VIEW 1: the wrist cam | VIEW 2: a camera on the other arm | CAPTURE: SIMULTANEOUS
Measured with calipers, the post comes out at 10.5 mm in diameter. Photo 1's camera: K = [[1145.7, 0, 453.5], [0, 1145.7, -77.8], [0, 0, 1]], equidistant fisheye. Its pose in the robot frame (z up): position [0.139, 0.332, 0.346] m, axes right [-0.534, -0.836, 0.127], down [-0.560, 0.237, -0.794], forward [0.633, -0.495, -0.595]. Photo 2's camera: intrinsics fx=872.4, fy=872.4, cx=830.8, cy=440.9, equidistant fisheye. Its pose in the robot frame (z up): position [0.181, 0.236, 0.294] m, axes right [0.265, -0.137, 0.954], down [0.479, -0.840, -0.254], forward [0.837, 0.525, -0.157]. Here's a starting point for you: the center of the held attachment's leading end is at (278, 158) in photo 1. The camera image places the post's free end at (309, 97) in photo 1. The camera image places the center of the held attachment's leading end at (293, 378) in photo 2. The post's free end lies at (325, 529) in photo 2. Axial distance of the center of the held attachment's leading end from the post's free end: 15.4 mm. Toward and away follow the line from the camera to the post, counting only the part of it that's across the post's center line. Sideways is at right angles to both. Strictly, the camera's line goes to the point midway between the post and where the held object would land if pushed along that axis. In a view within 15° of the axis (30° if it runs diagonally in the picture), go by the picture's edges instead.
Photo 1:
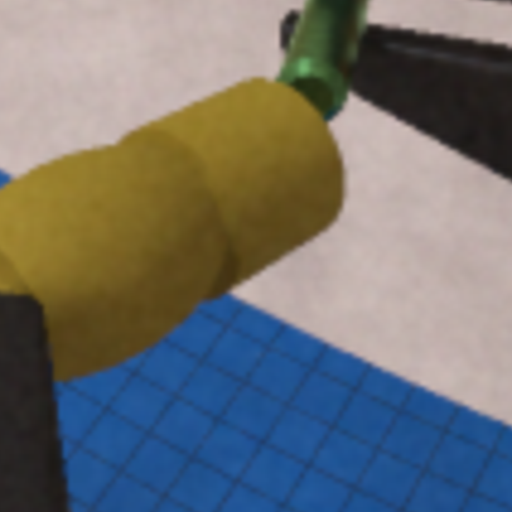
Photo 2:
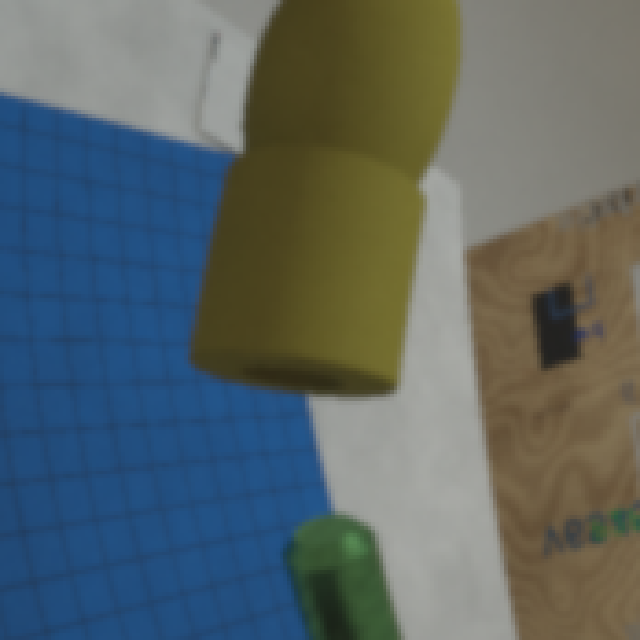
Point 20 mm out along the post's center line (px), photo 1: (287, 170)
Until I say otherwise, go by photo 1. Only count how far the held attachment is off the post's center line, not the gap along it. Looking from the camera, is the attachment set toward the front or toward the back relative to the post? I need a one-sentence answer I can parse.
It is set toward the back.
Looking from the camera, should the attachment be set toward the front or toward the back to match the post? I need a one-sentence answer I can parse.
It should be set toward the front.
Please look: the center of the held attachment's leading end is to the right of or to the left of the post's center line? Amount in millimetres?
1 mm left
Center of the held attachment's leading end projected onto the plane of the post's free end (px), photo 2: (323, 520)
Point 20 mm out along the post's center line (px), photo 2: (285, 338)
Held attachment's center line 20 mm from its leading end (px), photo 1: (168, 217)
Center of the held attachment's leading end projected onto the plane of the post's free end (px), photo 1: (296, 103)
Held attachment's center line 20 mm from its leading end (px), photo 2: (326, 186)
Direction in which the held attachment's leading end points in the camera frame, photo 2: [-0.04, 0.99, -0.14]
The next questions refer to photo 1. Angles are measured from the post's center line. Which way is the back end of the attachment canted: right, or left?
It's canted left.
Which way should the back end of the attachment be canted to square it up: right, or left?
It should be canted right.
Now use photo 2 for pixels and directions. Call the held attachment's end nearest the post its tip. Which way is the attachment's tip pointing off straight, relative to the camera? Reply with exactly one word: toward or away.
toward
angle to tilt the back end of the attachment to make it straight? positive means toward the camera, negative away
+25°
